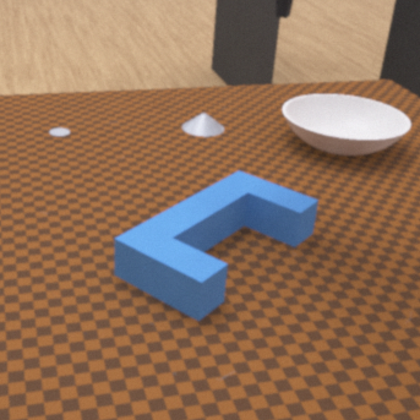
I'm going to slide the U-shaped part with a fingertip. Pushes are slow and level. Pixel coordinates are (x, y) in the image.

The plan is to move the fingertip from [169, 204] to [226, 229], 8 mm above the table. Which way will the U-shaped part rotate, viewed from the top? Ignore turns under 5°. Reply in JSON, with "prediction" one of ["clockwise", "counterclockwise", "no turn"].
{"prediction": "clockwise"}
